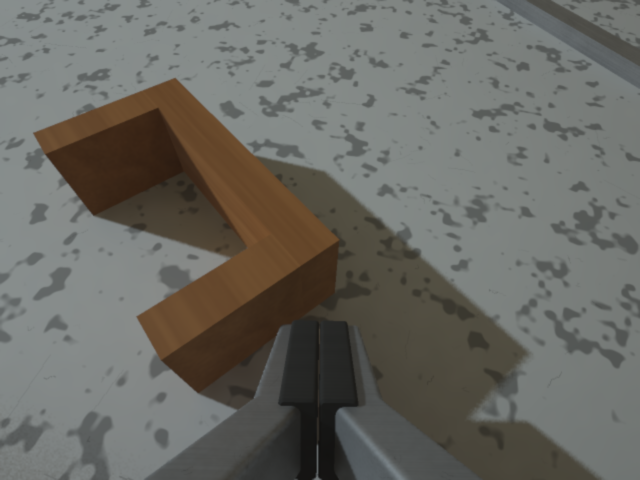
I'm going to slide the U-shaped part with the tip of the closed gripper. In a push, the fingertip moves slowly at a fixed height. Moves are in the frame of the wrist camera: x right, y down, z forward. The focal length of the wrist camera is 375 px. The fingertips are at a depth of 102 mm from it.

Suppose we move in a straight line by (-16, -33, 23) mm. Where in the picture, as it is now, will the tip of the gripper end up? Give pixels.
(271, 231)

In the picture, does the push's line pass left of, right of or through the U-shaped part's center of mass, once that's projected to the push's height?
Right of it

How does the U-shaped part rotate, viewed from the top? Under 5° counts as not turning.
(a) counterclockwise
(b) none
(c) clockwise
a

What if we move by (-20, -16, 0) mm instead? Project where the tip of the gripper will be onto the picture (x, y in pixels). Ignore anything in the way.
(246, 290)

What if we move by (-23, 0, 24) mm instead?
(252, 330)

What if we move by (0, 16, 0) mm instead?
(319, 409)

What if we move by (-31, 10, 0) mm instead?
(206, 386)
